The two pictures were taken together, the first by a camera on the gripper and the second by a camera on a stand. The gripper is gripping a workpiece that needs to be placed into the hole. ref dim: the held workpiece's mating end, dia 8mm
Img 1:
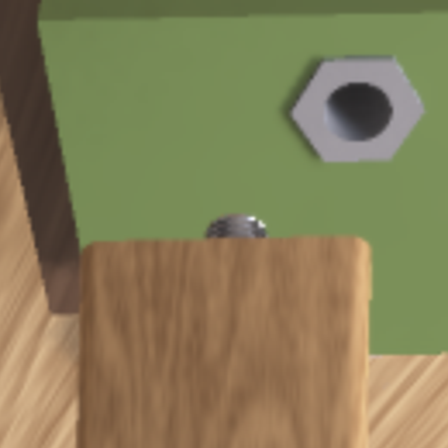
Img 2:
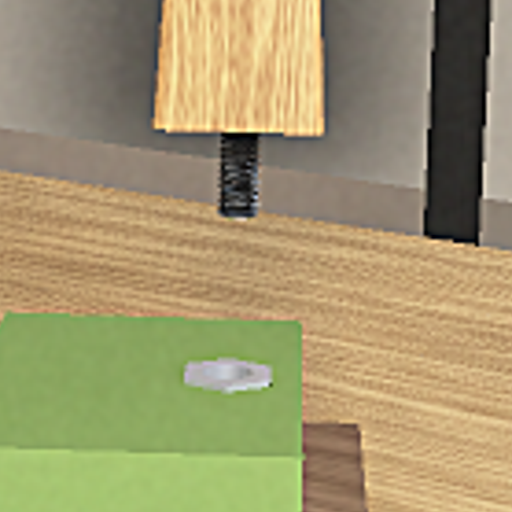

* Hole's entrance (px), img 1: (357, 112)
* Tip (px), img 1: (236, 238)
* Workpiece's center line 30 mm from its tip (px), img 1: (231, 421)
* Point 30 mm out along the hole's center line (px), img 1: (367, 263)
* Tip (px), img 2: (237, 215)
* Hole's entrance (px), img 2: (227, 372)
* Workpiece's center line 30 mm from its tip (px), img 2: (241, 54)
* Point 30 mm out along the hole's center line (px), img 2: (231, 210)
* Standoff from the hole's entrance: 25.7 mm
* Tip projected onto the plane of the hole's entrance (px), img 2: (233, 348)
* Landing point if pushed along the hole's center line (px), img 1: (239, 110)
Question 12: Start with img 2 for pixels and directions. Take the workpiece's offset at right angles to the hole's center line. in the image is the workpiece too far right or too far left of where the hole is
too far right
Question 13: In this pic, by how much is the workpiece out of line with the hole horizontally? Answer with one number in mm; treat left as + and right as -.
-1.0 mm
